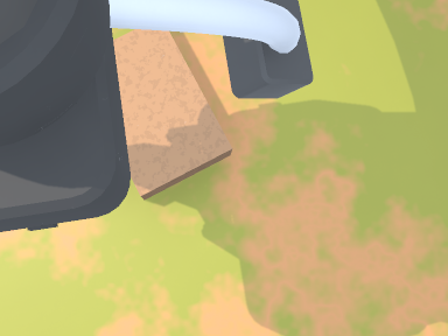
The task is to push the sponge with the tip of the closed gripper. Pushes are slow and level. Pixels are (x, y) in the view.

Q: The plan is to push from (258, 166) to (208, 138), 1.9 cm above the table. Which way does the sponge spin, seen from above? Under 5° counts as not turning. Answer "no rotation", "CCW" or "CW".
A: no rotation
